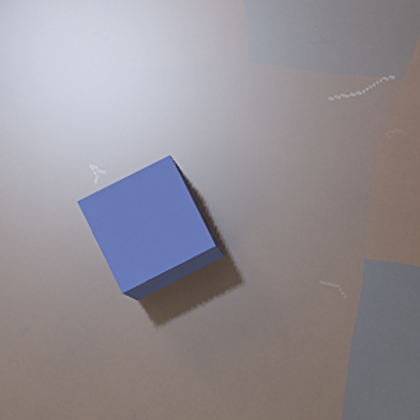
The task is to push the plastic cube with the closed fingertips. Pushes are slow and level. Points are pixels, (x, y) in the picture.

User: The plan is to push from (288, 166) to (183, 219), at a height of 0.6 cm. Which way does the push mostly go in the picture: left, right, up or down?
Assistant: left

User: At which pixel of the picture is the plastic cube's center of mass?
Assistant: (153, 229)

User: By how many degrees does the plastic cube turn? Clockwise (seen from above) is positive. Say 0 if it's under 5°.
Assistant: 0
